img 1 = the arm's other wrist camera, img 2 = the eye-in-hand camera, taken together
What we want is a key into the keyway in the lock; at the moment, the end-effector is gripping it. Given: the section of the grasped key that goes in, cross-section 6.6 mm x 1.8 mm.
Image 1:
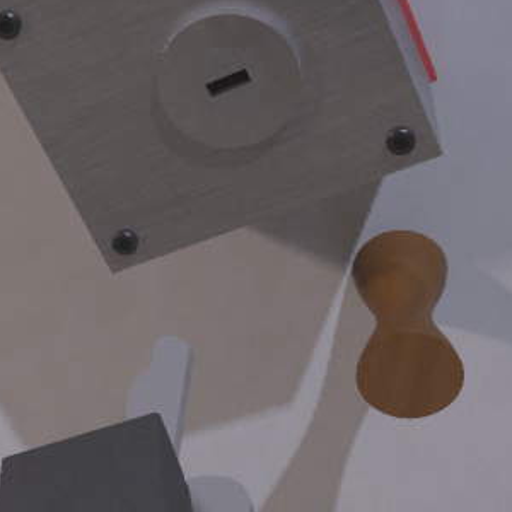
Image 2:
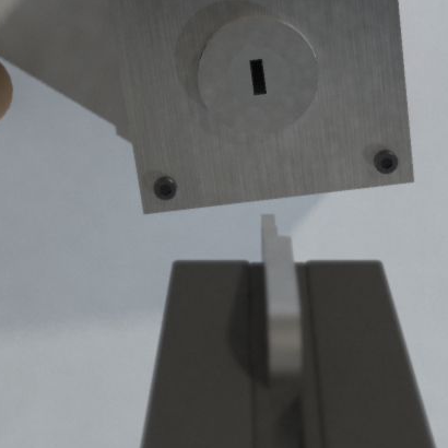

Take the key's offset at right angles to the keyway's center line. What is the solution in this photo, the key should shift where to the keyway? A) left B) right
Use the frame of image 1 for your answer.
B

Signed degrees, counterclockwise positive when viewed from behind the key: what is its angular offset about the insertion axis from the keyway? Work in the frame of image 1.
-7

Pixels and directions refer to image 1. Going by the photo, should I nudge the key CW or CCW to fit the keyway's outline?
Nudge it 7° CCW.

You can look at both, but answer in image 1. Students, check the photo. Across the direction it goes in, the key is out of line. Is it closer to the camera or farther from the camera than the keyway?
Farther

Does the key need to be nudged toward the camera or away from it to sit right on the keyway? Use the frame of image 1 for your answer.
Toward it

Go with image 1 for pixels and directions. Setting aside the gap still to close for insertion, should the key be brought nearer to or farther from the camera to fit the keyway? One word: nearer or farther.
nearer
